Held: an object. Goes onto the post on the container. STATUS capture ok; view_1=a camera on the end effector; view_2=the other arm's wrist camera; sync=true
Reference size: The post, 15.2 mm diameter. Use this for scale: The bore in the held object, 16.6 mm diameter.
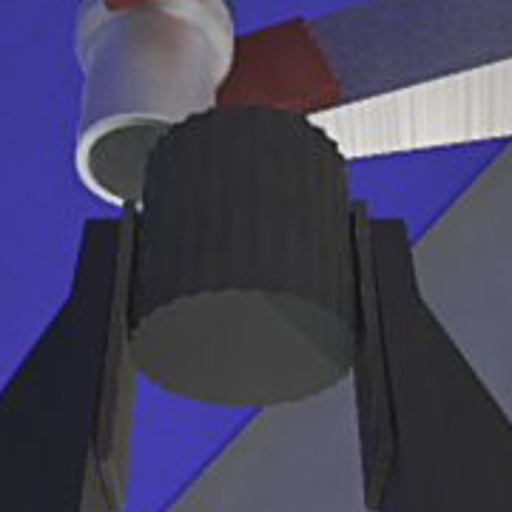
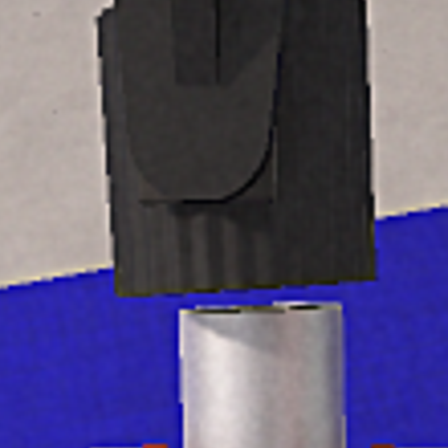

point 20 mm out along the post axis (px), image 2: (253, 80)
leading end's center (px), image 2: (245, 289)
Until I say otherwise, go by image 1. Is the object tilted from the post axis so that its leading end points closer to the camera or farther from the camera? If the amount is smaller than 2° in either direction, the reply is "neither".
neither
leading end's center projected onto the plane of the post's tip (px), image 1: (246, 166)
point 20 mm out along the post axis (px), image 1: (130, 317)
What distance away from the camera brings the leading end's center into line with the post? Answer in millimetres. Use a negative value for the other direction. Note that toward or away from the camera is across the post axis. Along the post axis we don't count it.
0.9
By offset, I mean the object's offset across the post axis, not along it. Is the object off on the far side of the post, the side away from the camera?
No
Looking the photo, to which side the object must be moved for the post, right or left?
Left
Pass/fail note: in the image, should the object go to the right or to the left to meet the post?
To the left
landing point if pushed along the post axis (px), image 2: (245, 309)
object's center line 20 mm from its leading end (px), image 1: (243, 334)
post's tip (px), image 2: (260, 306)
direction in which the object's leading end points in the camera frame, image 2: [0.06, 0.98, 0.17]
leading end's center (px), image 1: (246, 177)
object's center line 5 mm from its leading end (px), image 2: (241, 228)
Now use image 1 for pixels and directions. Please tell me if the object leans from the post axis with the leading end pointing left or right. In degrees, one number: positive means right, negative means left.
1
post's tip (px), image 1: (143, 166)
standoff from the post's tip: 1.7 mm
